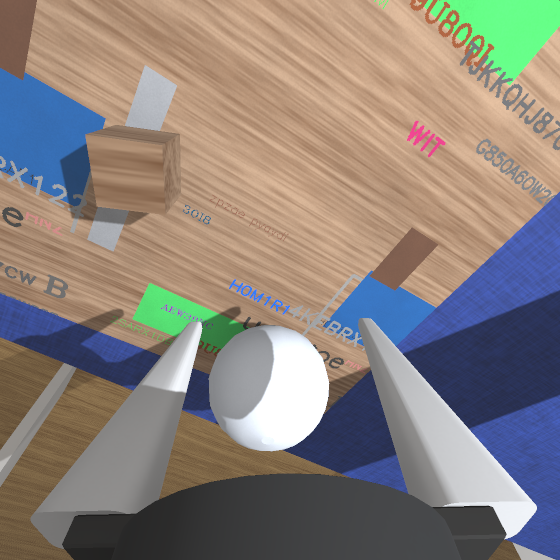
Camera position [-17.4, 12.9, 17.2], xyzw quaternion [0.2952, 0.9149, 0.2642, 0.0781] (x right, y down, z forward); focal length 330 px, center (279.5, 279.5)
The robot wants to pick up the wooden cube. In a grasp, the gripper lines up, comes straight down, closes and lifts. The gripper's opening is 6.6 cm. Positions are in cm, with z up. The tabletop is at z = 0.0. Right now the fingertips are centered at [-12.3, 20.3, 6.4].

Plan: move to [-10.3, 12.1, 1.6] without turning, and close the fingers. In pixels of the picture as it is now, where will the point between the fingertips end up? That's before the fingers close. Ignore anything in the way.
[138, 164]

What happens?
It's held firmly, and lifts cleanly.

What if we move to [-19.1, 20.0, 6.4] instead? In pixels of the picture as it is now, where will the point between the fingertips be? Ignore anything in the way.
[429, 232]

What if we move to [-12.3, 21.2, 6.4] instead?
[292, 337]

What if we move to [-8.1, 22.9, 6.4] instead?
[240, 396]

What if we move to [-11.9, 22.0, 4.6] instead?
[293, 325]

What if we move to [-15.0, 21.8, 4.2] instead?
[344, 289]

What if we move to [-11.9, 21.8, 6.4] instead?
[291, 350]

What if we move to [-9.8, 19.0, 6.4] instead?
[216, 332]

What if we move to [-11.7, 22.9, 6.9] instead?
[301, 374]
